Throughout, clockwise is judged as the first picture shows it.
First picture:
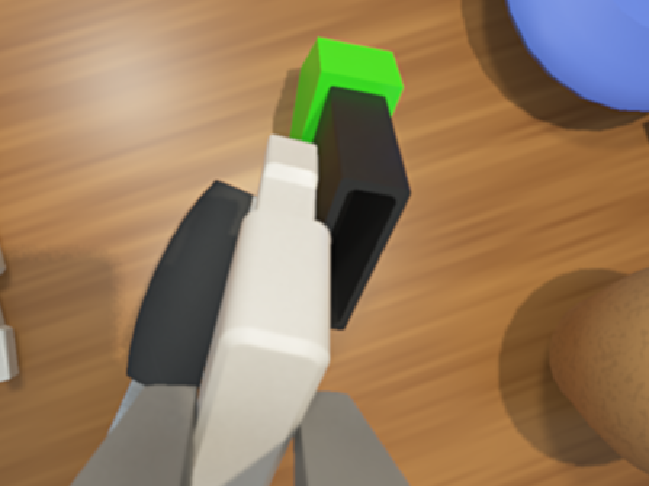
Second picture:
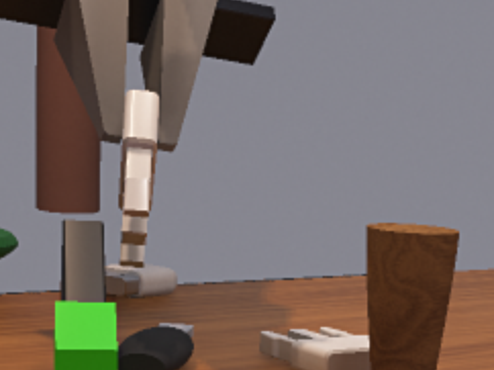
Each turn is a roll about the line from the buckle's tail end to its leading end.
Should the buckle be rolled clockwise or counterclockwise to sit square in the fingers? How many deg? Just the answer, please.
10° counterclockwise
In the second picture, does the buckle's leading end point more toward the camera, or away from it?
toward
